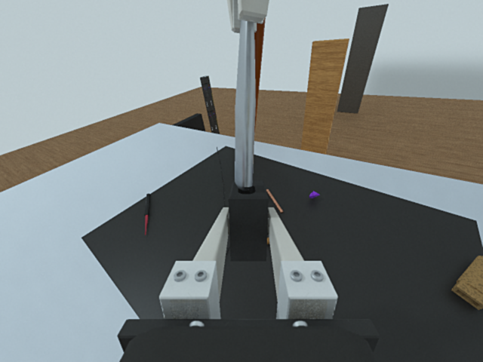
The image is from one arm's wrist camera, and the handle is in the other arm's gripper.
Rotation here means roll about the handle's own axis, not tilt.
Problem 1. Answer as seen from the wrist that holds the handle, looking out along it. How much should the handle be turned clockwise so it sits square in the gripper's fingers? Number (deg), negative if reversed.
18
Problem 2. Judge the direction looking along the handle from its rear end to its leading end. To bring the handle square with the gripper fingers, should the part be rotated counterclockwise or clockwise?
Clockwise
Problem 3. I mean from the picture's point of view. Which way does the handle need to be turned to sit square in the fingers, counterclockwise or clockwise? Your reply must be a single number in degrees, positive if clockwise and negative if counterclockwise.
18
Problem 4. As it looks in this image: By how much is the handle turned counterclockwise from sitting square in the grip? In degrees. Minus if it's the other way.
18
